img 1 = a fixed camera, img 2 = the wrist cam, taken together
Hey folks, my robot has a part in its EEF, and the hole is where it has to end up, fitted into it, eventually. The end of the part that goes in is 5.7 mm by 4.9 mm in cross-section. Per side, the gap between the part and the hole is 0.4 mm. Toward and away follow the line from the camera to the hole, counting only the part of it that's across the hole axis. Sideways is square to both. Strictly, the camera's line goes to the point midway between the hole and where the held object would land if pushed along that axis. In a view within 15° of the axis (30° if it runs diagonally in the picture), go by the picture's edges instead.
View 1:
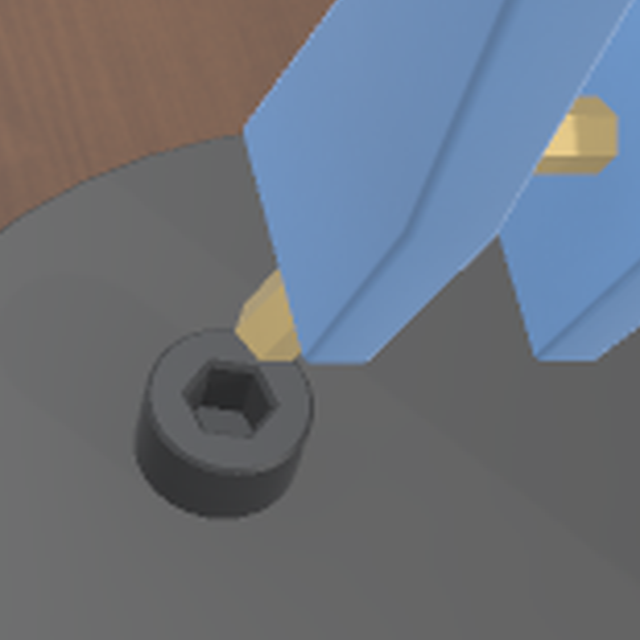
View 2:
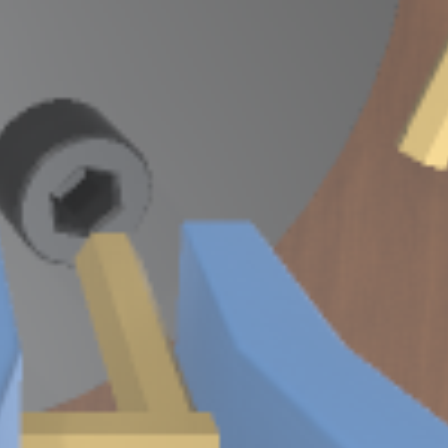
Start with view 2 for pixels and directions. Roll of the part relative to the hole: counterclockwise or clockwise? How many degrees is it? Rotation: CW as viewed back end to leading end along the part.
19° counterclockwise
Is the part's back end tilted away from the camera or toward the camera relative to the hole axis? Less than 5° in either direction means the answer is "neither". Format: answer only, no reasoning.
toward
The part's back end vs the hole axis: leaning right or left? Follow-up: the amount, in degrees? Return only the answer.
10° left
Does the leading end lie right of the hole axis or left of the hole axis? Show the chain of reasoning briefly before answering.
Leading end at (106, 257), hole at (86, 202)
Gap along the axis ≈ 8.3 mm
Pushed straight in, it lands at (67, 212)
Its miss has a component of 21.1 px left
Scale that way ≈ 11.2 px/mm
Offset = 21.1 / 11.2 = 1.9 mm
Answer: left
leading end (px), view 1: (266, 333)
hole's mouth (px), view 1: (230, 398)
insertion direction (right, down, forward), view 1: [0.00, 0.51, 0.86]
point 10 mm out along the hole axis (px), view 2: (135, 256)
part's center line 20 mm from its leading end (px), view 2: (144, 372)
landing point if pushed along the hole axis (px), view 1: (250, 386)
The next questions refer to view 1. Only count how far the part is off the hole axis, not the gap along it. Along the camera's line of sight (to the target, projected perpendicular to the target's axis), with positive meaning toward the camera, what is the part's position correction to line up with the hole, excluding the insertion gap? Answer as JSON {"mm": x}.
{"mm": 1.5}
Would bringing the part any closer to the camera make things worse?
No
